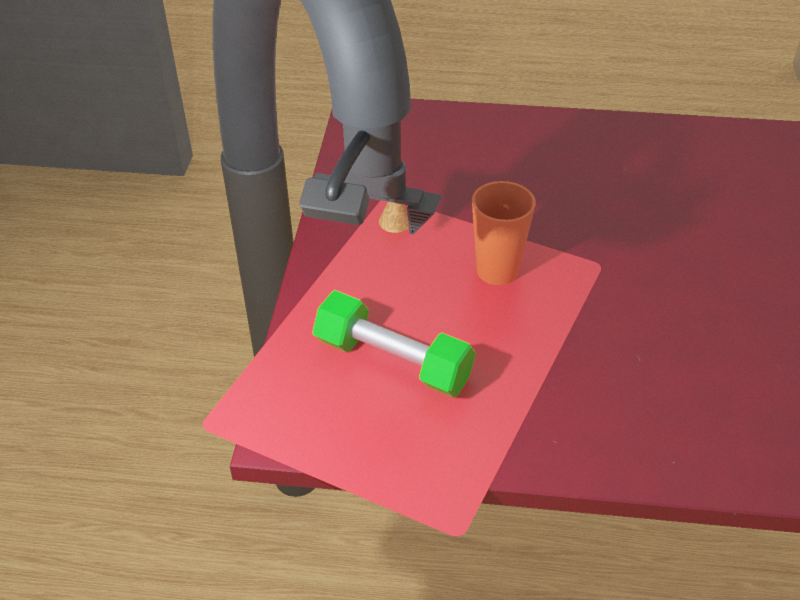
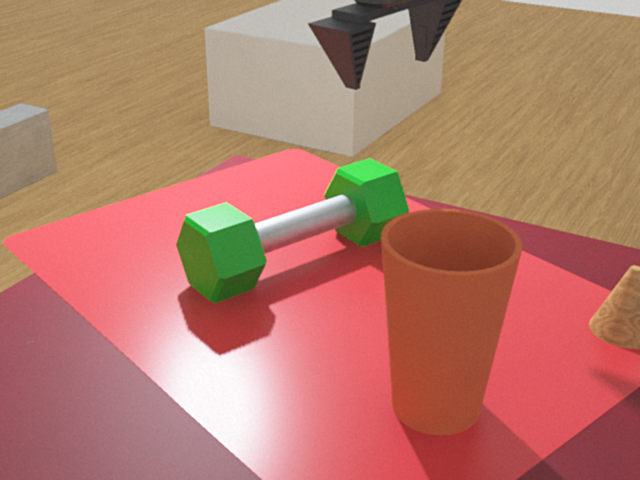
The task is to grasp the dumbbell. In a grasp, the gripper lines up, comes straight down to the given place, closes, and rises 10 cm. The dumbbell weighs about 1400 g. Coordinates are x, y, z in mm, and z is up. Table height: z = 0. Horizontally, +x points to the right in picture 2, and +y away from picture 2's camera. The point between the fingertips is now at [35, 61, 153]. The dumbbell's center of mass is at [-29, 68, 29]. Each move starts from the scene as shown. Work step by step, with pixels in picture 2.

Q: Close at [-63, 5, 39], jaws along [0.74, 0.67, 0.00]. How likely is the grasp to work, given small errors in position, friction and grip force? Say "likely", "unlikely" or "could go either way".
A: Open fingertips: [201, 273] and [290, 237]
Their height above the table: 39 mm
Way in: clear.
The fingers overlap it by 6 mm from their tips.
They meet a corner or a slope.
That's too steep for friction to hold.
Answer: unlikely

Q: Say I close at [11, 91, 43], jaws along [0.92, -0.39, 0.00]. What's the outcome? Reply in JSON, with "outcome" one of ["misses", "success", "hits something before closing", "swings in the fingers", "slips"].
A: Open fingertips: [304, 189] and [396, 206]
Their height above the table: 43 mm
Way in: clear.
The fingers overlap it by 16 mm from their tips.
They meet a corner or a slope.
That's too steep for friction to hold.
Answer: {"outcome": "slips"}

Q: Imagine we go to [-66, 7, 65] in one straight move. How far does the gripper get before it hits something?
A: Path of the gripper's tip: [389, 73] to [242, 220]
Height above the table: 153 mm to 65 mm
Nothing is in the way.
Answer: All the way

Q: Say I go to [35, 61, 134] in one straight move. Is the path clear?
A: Path of the gripper's tip: [389, 73] to [387, 100]
Height above the table: 153 mm to 134 mm
Nothing is in the way.
Answer: Yes
